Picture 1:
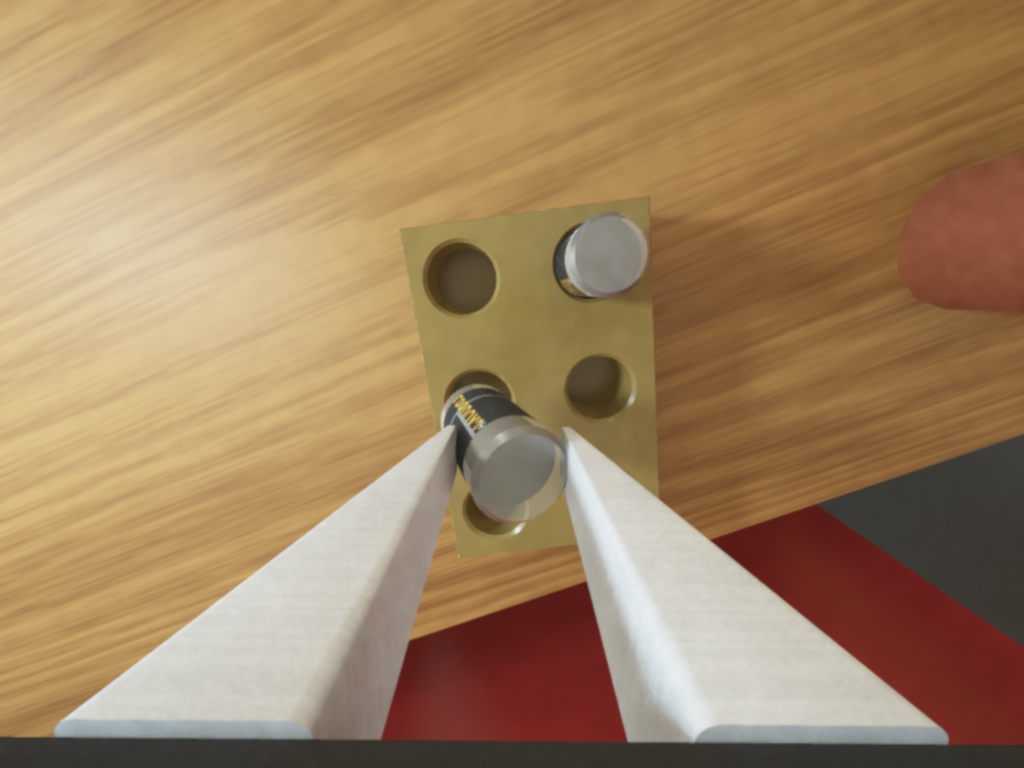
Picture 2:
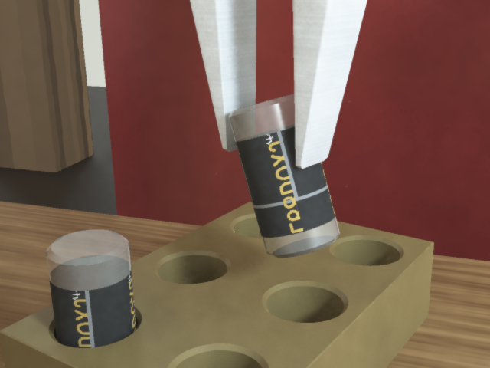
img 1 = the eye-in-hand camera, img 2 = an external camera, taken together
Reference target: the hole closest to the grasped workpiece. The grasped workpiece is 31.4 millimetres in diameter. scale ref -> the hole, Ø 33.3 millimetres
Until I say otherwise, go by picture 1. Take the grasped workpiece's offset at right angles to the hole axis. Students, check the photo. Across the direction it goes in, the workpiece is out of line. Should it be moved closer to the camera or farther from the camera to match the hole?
Farther

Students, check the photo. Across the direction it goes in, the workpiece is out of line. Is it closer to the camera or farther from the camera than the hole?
Closer

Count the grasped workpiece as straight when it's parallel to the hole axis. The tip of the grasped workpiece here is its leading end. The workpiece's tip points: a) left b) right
a

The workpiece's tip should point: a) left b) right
b

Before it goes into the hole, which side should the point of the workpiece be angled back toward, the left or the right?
It should be angled back toward the right.

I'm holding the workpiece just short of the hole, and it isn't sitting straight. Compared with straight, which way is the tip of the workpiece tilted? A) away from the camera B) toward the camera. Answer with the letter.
A

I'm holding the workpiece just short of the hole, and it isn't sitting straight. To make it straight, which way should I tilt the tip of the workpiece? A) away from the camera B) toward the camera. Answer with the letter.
B

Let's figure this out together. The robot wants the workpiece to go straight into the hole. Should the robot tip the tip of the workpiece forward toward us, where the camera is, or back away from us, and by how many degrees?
Forward toward us, 6 degrees.
